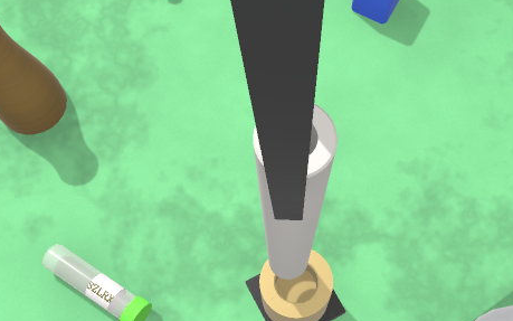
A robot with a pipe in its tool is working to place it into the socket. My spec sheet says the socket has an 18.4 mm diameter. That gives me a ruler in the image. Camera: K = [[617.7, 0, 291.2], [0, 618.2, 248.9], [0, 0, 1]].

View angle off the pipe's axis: 10°
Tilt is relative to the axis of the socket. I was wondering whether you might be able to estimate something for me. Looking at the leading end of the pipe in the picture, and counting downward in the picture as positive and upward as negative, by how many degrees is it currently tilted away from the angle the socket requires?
-6°
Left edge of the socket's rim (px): (275, 281)
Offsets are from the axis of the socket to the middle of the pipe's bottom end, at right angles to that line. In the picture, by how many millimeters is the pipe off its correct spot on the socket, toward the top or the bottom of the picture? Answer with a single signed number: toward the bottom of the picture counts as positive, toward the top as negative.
-6 mm
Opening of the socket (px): (296, 281)
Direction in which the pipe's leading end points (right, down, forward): [-0.01, 0.18, 0.98]
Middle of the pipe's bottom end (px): (288, 260)
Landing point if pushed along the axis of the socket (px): (288, 267)
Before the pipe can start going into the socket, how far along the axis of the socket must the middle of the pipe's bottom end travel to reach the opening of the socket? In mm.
Unclear from nearly end-on: roughly 0 to 23 mm. A side view would settle it.
